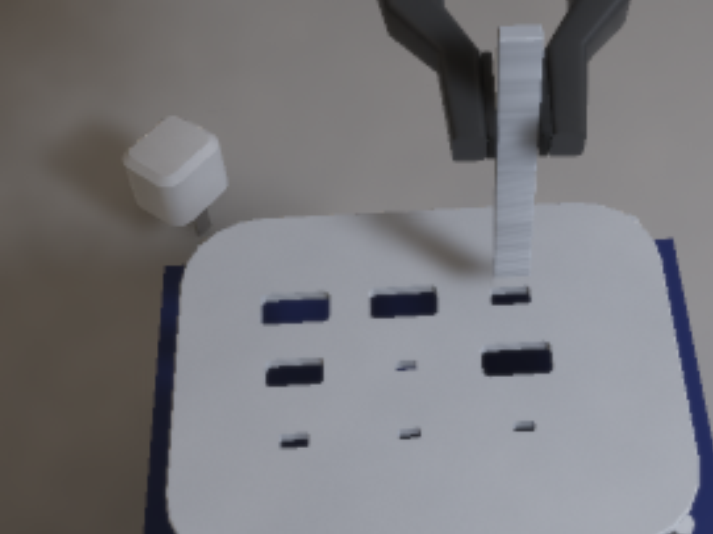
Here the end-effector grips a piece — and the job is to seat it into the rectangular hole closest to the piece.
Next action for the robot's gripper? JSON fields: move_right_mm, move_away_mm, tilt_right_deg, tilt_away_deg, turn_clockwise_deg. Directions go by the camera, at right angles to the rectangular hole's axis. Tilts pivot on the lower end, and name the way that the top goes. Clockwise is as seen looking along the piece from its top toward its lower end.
{"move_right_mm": 0.0, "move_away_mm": -0.5, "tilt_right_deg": 0, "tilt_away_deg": 0, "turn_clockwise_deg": 0}
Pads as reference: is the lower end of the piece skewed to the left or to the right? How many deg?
0 deg
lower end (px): [511, 271]
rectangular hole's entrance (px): [510, 295]
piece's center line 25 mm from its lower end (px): [513, 202]
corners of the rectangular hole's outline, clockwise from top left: [489, 287], [529, 285], [531, 303], [491, 305]
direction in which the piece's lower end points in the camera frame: [-0.02, 0.56, 0.83]
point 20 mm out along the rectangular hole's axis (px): [512, 243]
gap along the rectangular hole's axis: 9.2 mm
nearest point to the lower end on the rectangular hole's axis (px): [511, 272]
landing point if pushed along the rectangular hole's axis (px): [510, 294]
